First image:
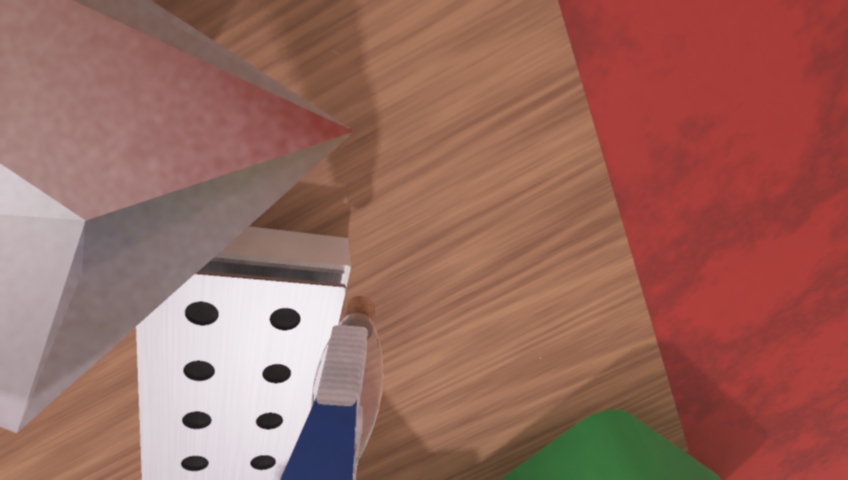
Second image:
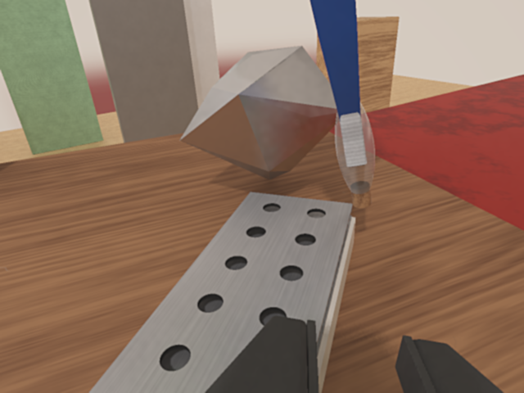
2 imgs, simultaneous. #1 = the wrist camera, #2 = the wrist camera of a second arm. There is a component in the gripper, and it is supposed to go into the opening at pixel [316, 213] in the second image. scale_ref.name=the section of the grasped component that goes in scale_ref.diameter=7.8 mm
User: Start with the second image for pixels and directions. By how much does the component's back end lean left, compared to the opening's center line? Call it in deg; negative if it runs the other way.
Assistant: +11

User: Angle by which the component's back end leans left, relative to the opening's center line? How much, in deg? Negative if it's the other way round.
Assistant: +11

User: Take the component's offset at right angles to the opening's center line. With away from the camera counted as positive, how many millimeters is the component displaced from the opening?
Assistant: 5.9 mm

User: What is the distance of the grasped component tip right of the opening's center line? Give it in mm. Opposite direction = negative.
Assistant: +19.3

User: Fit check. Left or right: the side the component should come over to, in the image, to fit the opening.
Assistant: Left
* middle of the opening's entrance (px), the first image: (285, 319)
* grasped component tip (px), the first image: (360, 306)
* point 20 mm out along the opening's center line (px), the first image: (281, 376)
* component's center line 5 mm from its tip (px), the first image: (358, 319)
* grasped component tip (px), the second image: (362, 204)
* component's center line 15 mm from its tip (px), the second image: (358, 172)
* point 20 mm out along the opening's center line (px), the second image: (317, 171)
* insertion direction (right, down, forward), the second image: [0.05, 0.88, 0.47]
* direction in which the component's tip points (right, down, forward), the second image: [0.23, 0.87, 0.42]
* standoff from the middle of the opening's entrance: 2.6 mm
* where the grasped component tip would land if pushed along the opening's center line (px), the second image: (361, 209)
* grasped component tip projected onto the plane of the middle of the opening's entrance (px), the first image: (359, 300)

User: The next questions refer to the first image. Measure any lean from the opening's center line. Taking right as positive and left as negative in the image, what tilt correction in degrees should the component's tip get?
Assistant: -11°

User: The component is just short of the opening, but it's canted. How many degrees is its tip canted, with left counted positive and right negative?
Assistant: -11°

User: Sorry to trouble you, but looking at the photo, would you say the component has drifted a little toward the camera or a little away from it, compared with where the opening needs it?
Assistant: toward
